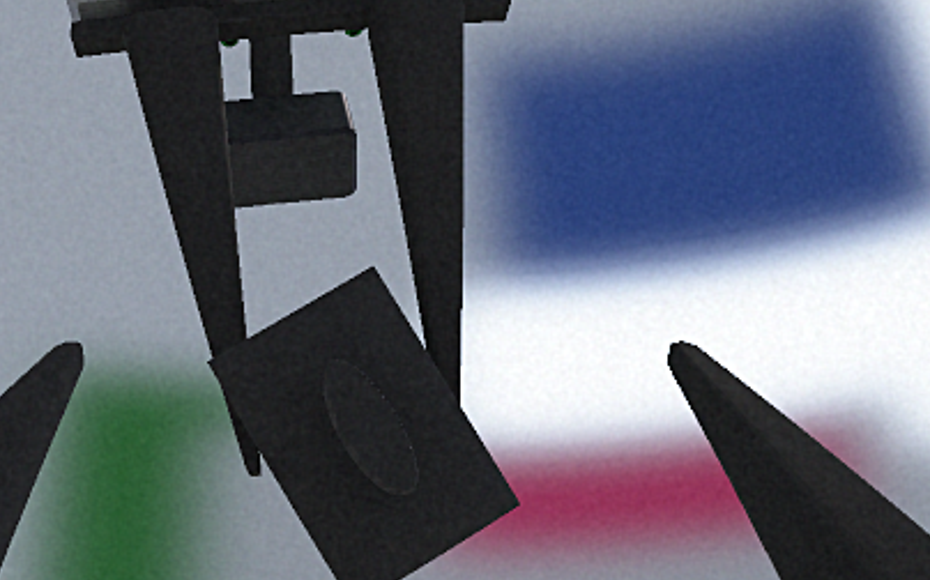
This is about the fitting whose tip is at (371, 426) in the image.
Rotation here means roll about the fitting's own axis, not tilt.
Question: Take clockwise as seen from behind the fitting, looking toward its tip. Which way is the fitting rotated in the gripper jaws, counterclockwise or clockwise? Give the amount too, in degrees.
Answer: 24° clockwise
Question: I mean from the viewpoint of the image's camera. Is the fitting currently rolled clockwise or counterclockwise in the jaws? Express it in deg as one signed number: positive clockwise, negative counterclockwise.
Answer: -24
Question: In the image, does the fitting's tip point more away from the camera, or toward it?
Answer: toward
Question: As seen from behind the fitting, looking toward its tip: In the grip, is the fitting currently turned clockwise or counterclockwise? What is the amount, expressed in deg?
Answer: 24° clockwise
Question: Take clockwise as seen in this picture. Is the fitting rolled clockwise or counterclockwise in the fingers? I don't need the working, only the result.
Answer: counterclockwise
